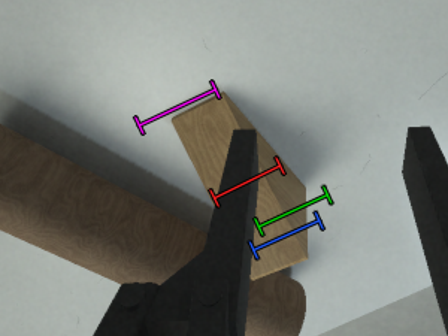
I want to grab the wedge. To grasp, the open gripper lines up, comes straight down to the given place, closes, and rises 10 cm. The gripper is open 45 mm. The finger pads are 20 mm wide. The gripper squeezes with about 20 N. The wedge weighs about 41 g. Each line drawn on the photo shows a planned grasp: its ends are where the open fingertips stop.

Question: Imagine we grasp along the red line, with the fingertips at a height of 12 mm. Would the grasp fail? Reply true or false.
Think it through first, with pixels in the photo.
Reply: Open fingertips: [214, 198] and [280, 165]
Way in: clear.
The fingers overlap it by 20 mm from their tips.
Width at the pads: 33 mm
Once gripped, the pads press on it head-on.
Weight: about 41 g
Center of mass: [252, 189], 3 mm horizontally from the middle of where it's gripped
The pads can hold that.
Answer: false
